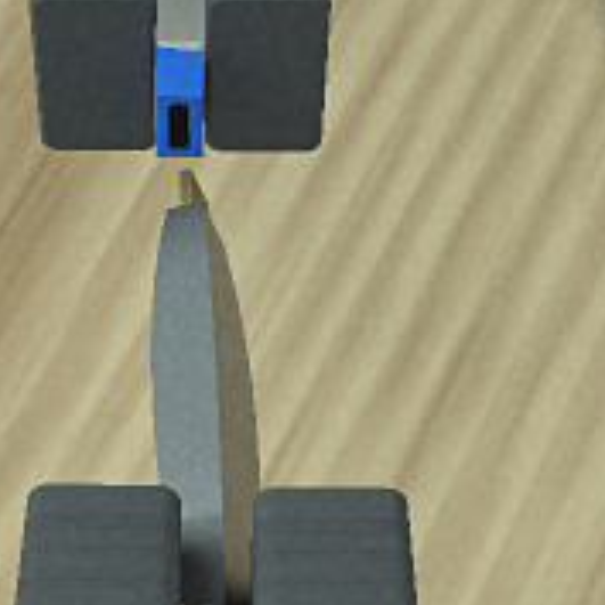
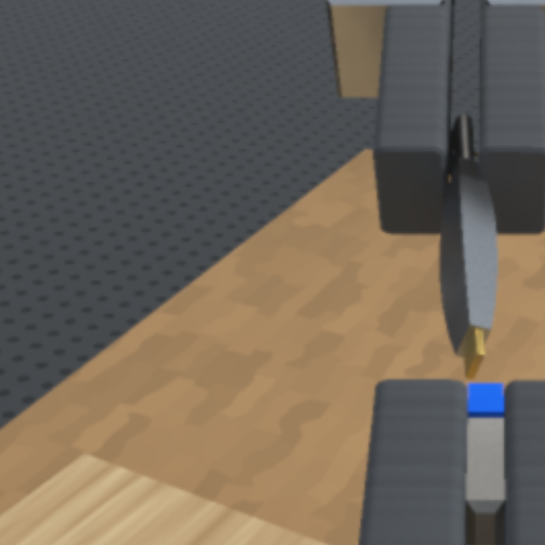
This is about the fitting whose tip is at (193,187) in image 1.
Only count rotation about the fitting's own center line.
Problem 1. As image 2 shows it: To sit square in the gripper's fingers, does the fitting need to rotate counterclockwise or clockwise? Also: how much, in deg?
counterclockwise, 19.9°

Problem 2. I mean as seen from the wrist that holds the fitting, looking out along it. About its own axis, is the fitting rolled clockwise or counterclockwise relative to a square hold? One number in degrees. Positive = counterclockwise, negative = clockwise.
19.9
